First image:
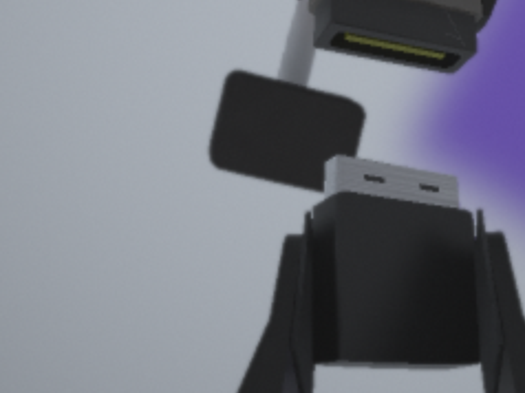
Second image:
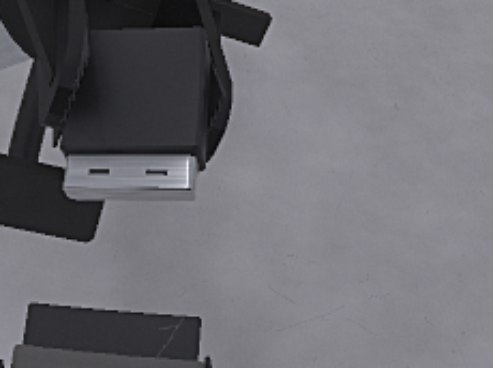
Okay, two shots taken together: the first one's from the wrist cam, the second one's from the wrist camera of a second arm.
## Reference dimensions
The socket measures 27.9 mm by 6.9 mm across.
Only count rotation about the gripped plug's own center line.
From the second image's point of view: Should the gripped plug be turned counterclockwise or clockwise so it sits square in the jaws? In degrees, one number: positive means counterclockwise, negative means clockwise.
-30.4
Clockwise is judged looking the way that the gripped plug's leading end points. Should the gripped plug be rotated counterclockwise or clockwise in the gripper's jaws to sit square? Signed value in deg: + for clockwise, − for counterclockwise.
-30.4
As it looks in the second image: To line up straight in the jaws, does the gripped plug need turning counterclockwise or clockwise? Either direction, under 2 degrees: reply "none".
Clockwise
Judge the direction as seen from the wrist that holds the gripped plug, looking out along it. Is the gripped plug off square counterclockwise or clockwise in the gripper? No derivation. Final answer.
Clockwise
